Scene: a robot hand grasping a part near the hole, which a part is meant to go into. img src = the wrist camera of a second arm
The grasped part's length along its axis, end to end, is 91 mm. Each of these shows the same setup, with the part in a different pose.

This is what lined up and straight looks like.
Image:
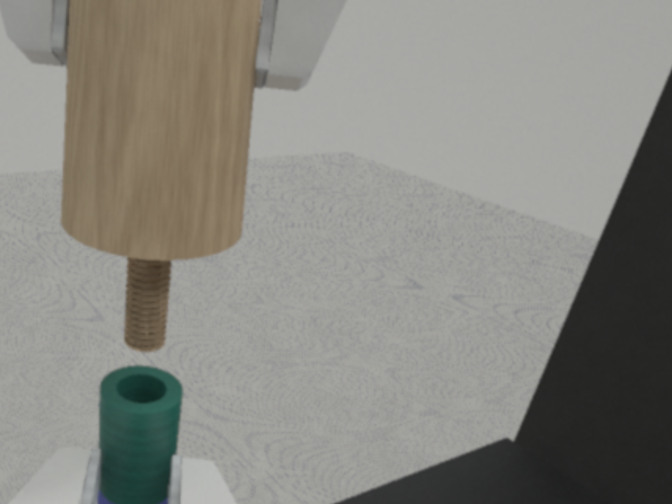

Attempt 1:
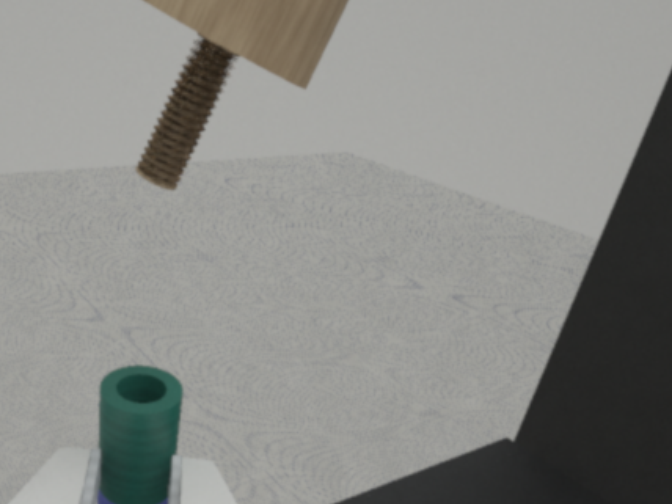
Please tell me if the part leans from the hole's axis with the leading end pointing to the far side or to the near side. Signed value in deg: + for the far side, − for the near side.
-3.4
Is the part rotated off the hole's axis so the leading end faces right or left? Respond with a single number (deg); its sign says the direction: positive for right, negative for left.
-21.6
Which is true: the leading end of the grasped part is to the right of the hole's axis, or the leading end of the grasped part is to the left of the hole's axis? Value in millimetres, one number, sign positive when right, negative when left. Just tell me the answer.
0.1

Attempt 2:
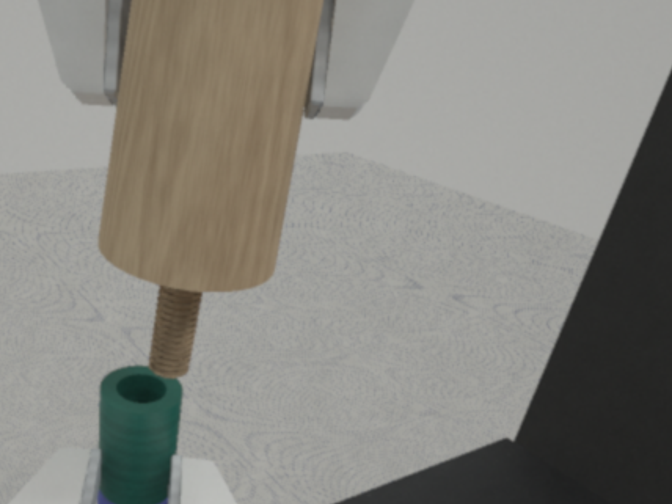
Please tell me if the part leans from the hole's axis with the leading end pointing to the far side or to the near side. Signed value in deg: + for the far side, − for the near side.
-1.0
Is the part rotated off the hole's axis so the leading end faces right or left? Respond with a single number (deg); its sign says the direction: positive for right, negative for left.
-3.5
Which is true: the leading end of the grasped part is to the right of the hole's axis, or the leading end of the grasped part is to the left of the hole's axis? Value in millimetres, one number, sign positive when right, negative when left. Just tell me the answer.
3.6

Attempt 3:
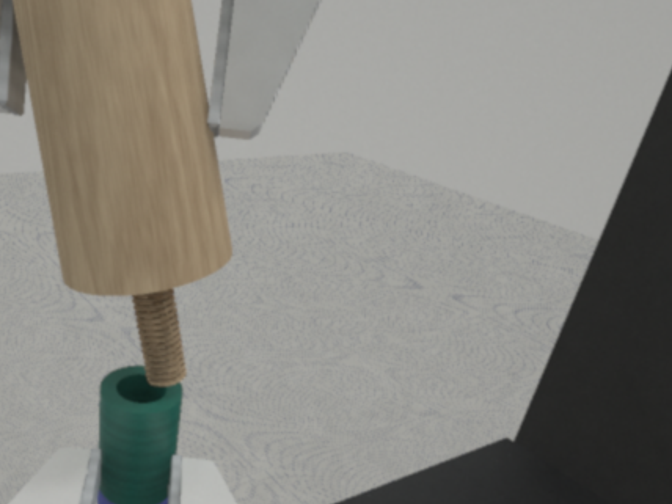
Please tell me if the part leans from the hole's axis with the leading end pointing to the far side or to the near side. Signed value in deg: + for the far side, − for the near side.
-4.9
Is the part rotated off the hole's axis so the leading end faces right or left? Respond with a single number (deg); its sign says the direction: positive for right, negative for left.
12.8
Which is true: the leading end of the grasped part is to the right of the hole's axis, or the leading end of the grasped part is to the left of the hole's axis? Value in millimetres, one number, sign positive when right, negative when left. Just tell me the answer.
3.6

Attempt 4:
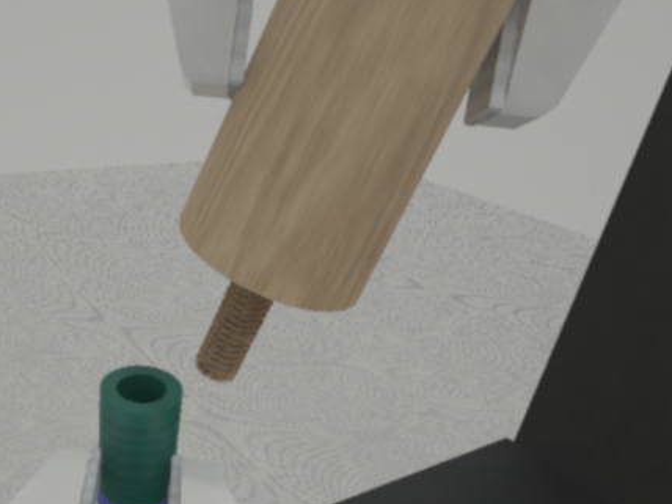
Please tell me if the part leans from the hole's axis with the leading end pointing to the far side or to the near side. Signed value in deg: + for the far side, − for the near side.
1.9
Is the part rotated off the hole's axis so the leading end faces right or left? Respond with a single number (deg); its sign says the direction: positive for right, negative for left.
-15.2
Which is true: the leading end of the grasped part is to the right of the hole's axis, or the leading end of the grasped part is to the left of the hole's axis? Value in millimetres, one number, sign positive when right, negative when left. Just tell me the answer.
9.8

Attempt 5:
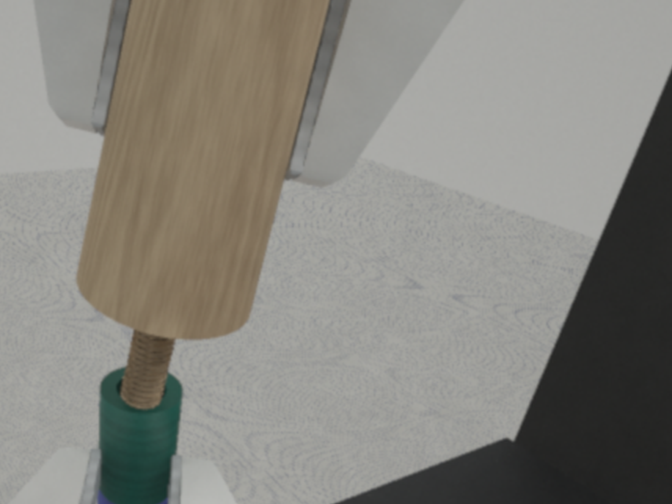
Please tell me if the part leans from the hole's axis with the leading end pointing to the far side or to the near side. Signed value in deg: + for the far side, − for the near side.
1.7
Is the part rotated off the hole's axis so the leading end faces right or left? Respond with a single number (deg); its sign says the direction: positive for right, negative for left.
-7.3
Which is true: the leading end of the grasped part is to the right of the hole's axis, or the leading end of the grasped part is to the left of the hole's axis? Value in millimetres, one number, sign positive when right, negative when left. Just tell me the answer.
0.0

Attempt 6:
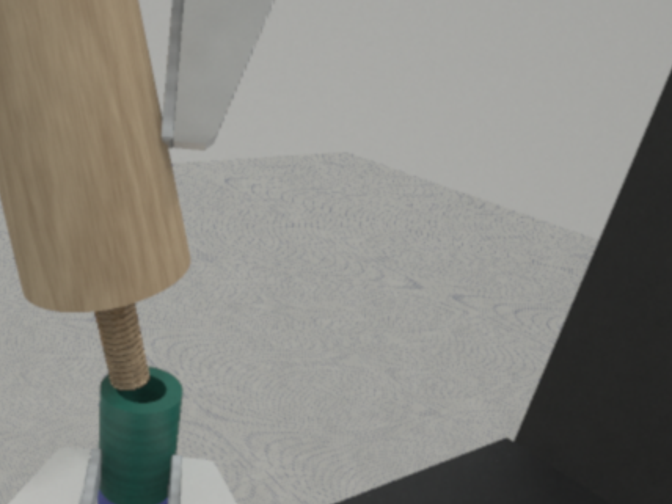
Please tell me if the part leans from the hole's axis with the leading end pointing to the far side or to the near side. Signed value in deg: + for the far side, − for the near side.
-0.6
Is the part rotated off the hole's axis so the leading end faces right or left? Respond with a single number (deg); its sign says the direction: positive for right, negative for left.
12.9
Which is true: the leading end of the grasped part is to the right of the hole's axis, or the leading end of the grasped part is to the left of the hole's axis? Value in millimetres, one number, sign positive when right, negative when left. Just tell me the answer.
-1.7
